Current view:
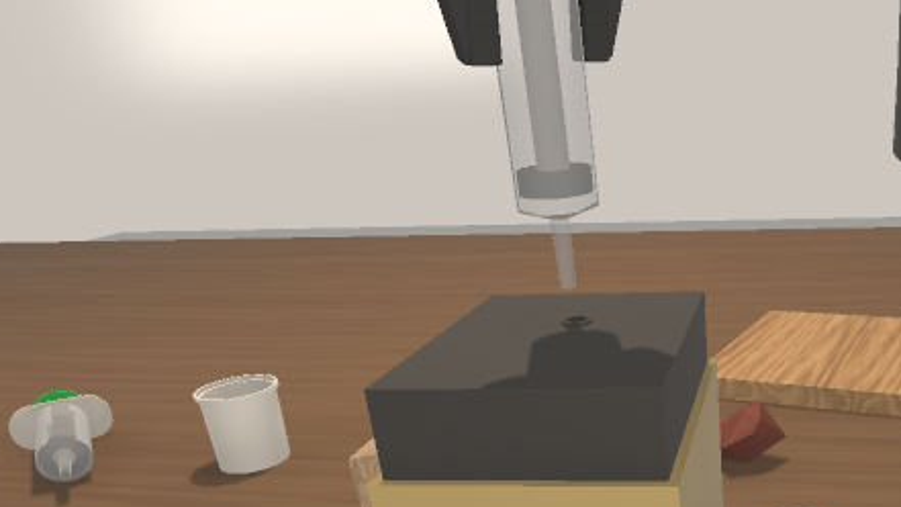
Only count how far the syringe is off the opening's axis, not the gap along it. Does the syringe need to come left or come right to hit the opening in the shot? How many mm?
Right, 1.2 mm

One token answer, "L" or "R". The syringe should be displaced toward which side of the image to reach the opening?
R

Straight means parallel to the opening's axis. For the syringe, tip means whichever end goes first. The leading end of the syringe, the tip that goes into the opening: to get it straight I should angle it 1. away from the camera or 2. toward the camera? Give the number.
2

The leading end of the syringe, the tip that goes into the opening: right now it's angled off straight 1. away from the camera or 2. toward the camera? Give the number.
1

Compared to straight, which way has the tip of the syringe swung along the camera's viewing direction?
Away from the camera
